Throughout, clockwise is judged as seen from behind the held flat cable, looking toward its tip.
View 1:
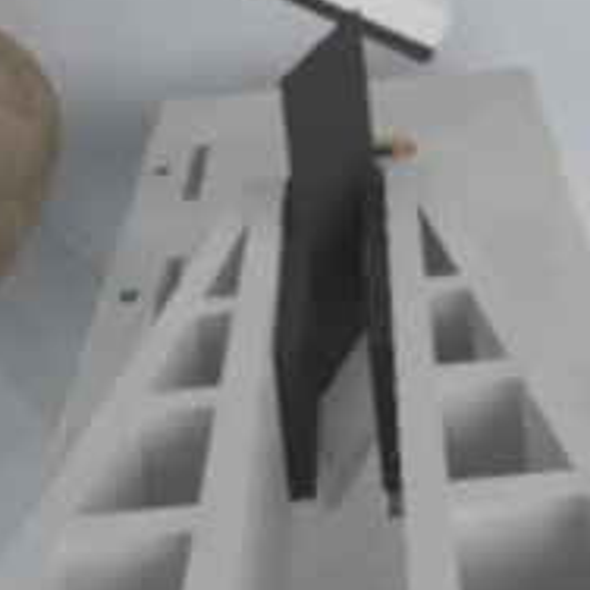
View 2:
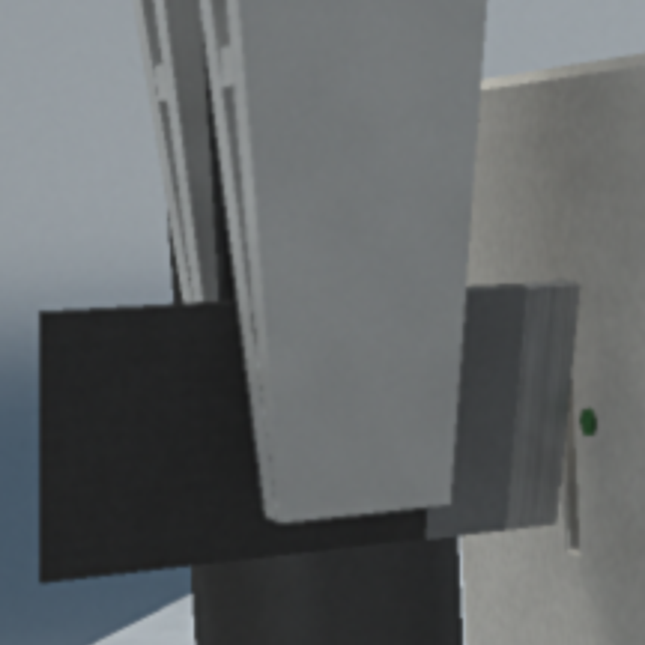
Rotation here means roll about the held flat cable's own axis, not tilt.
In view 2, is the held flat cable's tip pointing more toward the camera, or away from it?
away
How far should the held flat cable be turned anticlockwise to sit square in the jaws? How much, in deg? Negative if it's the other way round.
18
